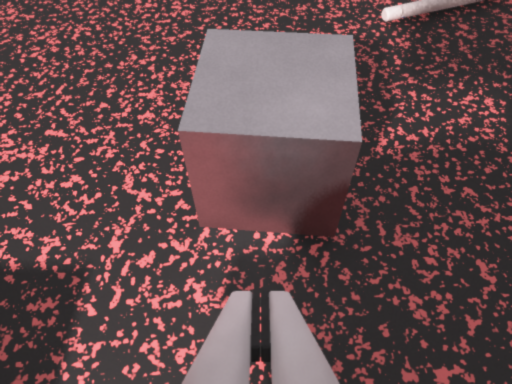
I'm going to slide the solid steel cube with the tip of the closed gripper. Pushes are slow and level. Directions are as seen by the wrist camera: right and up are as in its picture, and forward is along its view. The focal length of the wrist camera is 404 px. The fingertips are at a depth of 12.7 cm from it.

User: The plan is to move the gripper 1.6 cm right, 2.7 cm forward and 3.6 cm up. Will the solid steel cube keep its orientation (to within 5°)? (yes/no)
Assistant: no
